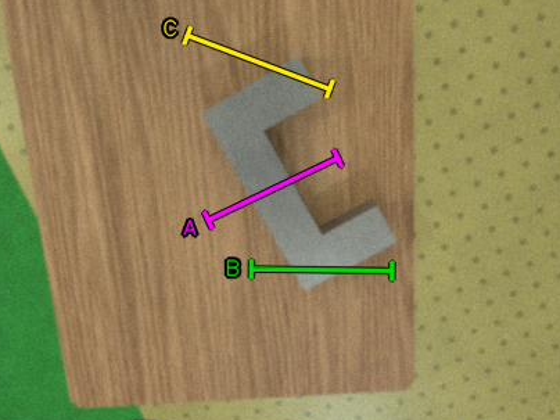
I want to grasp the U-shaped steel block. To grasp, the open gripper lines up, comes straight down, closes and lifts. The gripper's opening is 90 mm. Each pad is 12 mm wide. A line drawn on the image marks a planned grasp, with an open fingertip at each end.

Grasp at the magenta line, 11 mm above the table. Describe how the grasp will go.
It's held firmly, and lifts cleanly.
